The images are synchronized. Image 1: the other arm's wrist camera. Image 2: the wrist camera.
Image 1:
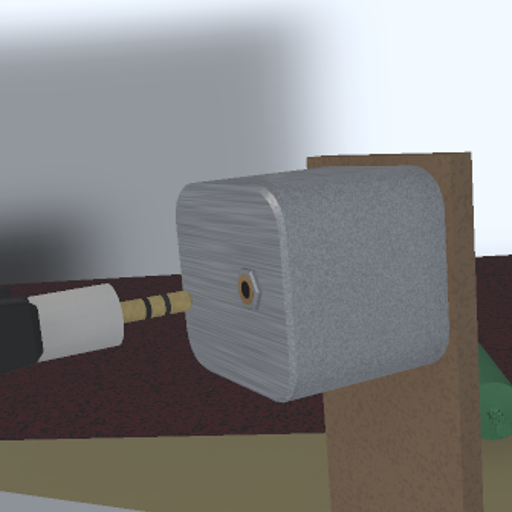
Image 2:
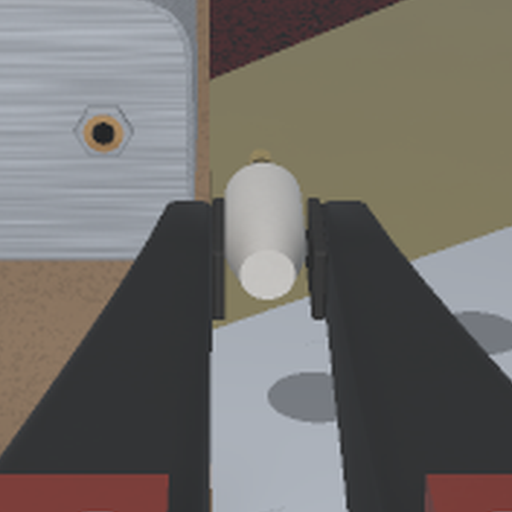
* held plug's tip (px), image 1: (189, 300)
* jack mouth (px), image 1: (245, 289)
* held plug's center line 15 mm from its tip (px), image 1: (106, 315)
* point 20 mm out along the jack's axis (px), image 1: (158, 306)
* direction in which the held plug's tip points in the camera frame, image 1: [0.88, -0.17, 0.45]
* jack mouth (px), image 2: (103, 133)
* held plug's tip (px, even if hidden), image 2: (260, 159)
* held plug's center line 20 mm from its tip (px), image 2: (263, 216)
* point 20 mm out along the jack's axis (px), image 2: (93, 181)
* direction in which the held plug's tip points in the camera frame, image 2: [0.00, -0.43, 0.90]
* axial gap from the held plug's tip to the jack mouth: 24.4 mm
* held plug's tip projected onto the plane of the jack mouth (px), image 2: (256, 101)
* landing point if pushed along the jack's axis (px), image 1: (308, 277)
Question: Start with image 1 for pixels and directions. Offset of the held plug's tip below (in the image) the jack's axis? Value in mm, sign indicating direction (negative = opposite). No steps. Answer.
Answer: -0.1
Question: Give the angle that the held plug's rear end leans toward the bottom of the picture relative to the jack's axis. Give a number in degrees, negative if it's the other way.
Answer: 0
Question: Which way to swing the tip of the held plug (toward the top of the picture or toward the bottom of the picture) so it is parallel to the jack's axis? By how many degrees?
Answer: 0°
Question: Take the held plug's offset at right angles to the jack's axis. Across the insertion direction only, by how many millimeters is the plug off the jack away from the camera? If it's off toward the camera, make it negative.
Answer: -25.4 mm
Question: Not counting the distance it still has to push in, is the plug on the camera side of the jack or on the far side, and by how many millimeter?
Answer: On the camera side, 25.4 mm.
